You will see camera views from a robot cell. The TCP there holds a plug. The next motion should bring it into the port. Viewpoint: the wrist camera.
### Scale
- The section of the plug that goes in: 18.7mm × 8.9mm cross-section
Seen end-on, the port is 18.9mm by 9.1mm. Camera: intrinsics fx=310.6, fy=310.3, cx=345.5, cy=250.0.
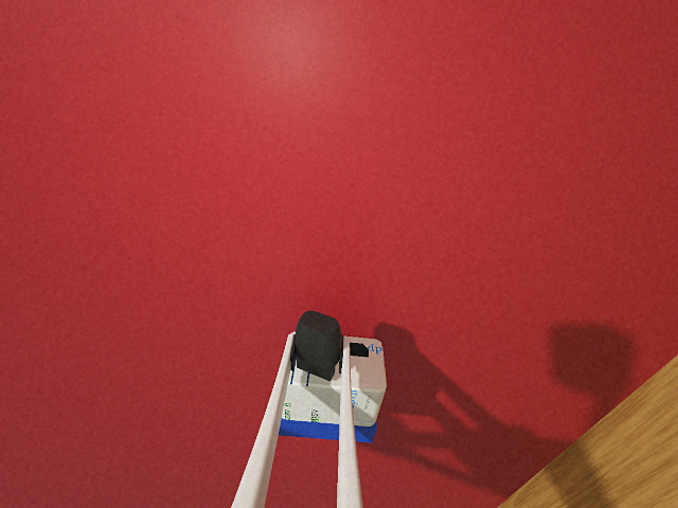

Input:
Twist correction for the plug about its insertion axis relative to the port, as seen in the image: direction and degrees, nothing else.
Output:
counterclockwise 21°
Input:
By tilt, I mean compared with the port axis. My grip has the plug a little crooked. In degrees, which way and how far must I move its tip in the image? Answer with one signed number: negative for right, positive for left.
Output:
3°
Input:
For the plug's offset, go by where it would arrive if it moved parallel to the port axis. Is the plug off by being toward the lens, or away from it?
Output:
Toward the lens, 17.0 mm.
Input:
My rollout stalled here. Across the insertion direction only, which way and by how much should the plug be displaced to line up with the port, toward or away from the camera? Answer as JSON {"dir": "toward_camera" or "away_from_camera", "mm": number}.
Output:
{"dir": "away_from_camera", "mm": 17.0}
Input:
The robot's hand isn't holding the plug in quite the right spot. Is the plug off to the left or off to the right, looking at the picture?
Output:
It's off to the left.
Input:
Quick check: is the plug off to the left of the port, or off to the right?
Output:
It's off to the left.
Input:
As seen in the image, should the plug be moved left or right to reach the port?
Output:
Right
